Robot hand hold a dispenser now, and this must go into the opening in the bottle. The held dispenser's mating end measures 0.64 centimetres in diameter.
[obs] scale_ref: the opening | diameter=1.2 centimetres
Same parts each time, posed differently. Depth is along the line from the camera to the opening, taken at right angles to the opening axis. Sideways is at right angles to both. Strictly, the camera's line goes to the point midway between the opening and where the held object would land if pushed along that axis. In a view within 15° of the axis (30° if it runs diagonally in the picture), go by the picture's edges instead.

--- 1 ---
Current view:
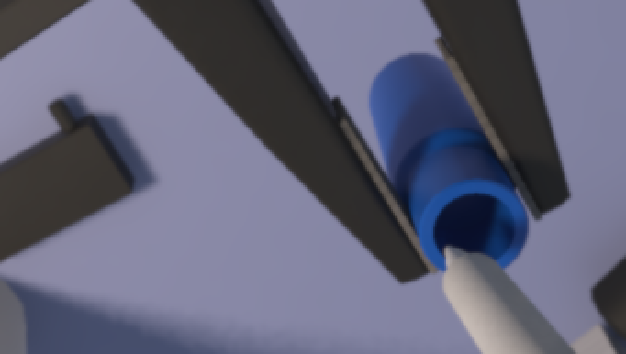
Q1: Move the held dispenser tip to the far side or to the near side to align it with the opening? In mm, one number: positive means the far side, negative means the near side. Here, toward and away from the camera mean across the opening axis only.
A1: -1.4
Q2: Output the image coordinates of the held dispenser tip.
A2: (449, 249)
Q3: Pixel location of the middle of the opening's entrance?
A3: (473, 230)
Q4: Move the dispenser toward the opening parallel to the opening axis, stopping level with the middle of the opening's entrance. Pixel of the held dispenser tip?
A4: (449, 249)

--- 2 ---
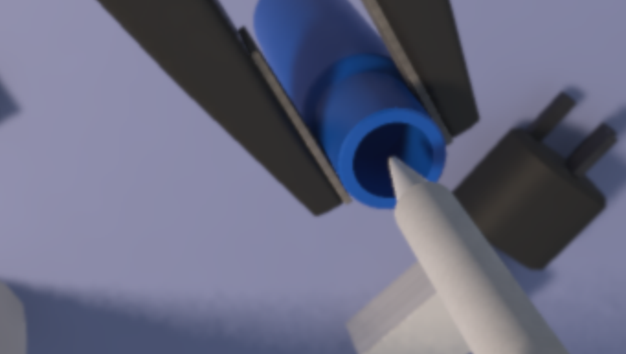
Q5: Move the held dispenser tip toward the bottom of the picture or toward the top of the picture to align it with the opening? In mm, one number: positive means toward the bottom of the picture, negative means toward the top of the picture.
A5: 0.0
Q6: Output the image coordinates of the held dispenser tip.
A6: (393, 161)
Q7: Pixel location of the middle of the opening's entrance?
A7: (392, 160)
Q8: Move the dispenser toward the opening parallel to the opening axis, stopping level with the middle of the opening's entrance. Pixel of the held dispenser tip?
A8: (392, 160)

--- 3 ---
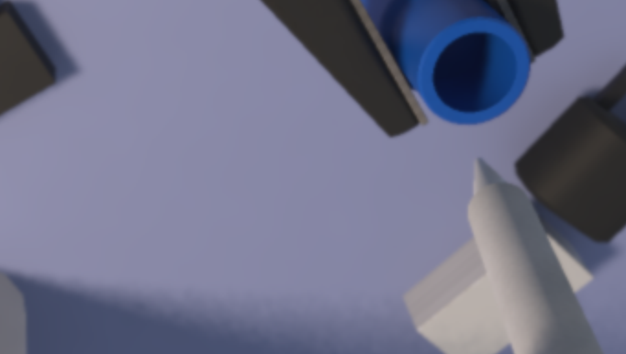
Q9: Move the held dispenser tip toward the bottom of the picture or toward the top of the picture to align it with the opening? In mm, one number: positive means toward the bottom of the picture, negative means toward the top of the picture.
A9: -12.8
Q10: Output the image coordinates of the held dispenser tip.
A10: (479, 161)
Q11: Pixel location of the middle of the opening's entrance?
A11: (474, 72)
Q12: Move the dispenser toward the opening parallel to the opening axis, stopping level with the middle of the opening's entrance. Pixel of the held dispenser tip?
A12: (475, 156)
